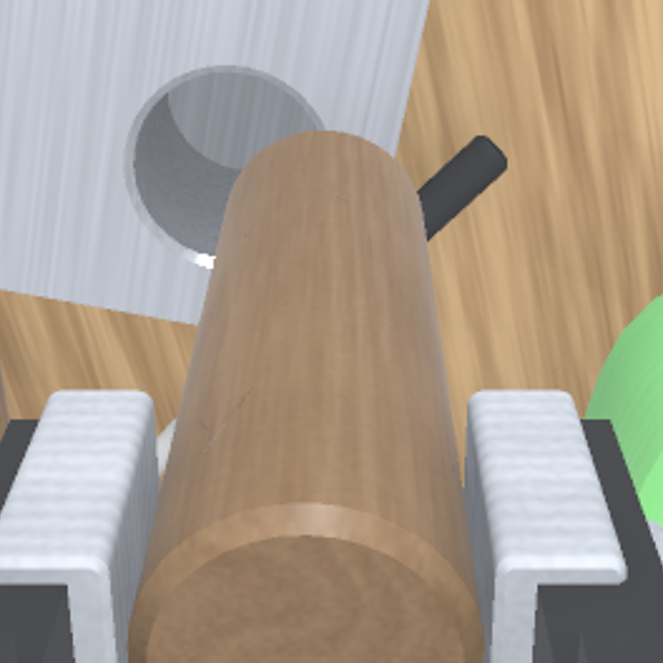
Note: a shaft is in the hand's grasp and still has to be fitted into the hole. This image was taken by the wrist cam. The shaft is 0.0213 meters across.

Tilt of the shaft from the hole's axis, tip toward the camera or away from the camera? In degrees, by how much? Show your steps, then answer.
Tip at x=324, y=223
50 mm back along its center line: x=315, y=441
If it were straight, that would be at x=316, y=439
The difference has a component of 1.8 px away from the camera
At about 11.59 px/mm, that's 1.8 / 11.59 = 0.2 mm
Its tail end leans asin(0.2 / 50) = 0° that way
Answer: 0°

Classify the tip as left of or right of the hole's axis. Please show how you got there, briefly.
Tip at x=324, y=223, hole at x=229, y=171
Gap along the axis ≈ 10.4 mm
Pushed straight in, it lands at x=325, y=193
Its miss has a component of 97.8 px right
Scale that way ≈ 8.82 px/mm
Offset = 97.8 / 8.82 = 11.1 mm
Answer: Right

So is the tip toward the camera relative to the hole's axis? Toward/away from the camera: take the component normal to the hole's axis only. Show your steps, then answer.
Tip at x=324, y=223, hole at x=229, y=171
Gap along the axis ≈ 10.4 mm
Pushed straight in, it lands at x=325, y=193
Its miss has a component of 8.5 px away from the camera
Scale that way ≈ 8.47 px/mm
Offset = 8.5 / 8.47 = 1.0 mm
Answer: No
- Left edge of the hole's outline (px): x=132, y=156
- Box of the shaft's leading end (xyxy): [237, 139, 410, 303]
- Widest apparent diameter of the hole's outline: 195 px
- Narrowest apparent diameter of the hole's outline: 185 px
